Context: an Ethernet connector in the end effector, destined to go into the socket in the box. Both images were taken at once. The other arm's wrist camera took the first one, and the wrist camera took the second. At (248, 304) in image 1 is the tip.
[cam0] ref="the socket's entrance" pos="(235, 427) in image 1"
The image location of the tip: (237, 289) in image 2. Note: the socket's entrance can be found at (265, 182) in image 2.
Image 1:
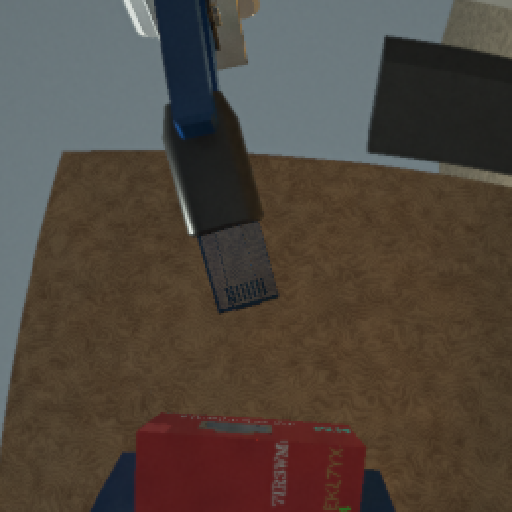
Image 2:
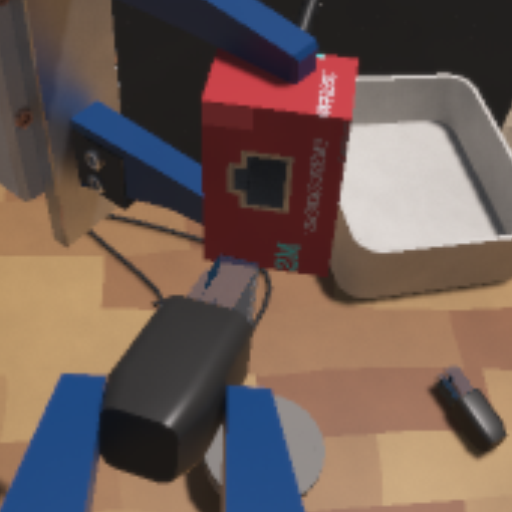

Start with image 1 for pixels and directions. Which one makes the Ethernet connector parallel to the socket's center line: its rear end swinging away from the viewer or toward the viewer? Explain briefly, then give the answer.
If it were straight, the Ethernet connector would be seen about 93° from end-on
It's seen about 83° from end-on
Its rear end leans 93 - 83 = 10° toward the viewer, so its tip points away from the viewer
Answer: away

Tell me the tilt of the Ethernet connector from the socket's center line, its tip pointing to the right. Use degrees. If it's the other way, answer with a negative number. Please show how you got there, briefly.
Tip at (248, 304)
30 mm back along its center line: (207, 152)
If it were straight, that would be at (262, 153)
The difference has a component of 53.0 px to the left
At about 5.29 px/mm, that's 53.0 / 5.29 = 10.0 mm
Its rear end leans asin(10.0 / 30) = 19° that way, so its tip points to the right
Answer: +19

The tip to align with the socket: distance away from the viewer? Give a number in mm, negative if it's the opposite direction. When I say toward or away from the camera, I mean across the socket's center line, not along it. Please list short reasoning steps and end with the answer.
Image 1: tip at (248, 304), socket at (235, 427)
Image 2: tip at (237, 289), socket at (265, 182)
Let g be the gap along the axis, d the offset away from image 1's camera, and s the offset to the right in image 1
s ≈ 0.8 mm
In image 1 it looks 23.5 mm out along the axis: 0.99 g + 0.17 d = 23.5
In image 2 it looks -1.1 mm across the axis (right is positive): 0.99 d + 0.13 s = -1.1
Solving: g = 23.9 mm, d = -1.2 mm
Answer: +1.2
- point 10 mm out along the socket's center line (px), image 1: (239, 376)
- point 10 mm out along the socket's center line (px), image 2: (257, 223)
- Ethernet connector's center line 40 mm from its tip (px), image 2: (138, 445)
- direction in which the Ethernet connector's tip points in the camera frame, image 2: [0.31, -0.51, 0.81]
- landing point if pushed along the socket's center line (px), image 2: (258, 185)
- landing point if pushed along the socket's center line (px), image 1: (239, 428)
